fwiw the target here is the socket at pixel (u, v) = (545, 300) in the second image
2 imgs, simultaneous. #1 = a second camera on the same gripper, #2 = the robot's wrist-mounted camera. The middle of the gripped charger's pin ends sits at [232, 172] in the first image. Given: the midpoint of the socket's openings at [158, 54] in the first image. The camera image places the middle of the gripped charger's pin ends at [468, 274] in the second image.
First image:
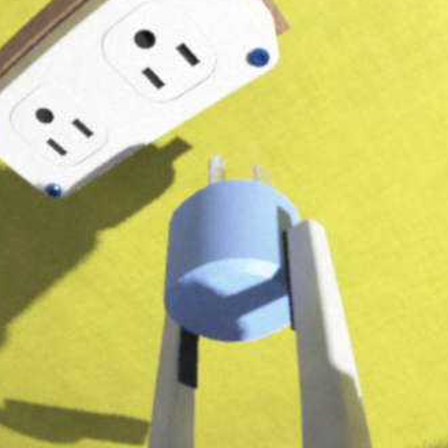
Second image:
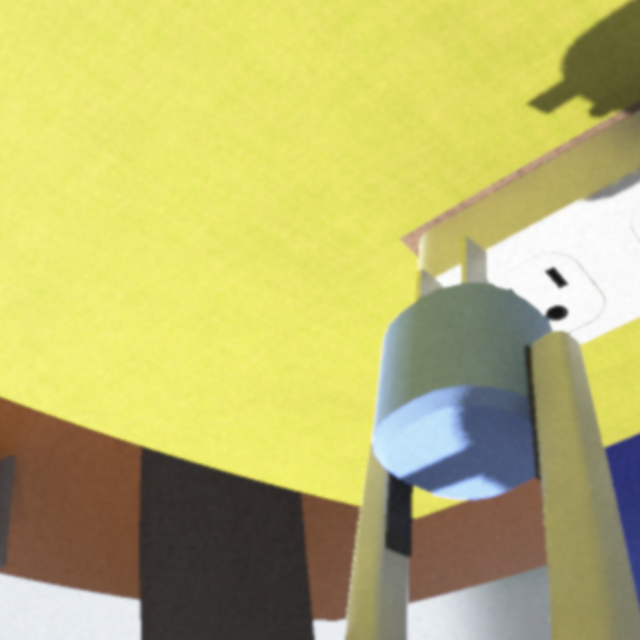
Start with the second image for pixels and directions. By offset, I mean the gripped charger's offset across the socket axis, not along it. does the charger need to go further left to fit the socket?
no

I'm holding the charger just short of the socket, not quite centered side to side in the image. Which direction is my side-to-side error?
Leftward.
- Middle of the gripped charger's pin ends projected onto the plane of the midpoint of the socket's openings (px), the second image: [467, 217]

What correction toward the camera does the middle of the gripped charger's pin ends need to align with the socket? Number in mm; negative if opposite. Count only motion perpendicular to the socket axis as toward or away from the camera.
-29.0

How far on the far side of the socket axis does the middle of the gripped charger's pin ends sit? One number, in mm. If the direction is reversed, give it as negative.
-29.0
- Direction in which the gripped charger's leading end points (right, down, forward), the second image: [-0.01, -0.68, 0.73]

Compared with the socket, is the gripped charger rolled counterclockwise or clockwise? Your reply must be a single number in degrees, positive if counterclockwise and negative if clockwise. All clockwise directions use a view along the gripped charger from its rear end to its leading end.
8

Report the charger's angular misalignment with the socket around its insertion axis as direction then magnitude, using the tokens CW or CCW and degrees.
CCW 8
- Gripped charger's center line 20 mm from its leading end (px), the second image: [469, 344]
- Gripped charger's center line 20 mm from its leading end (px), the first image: [233, 225]
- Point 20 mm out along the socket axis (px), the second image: [553, 359]
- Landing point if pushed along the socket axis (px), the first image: [232, 130]
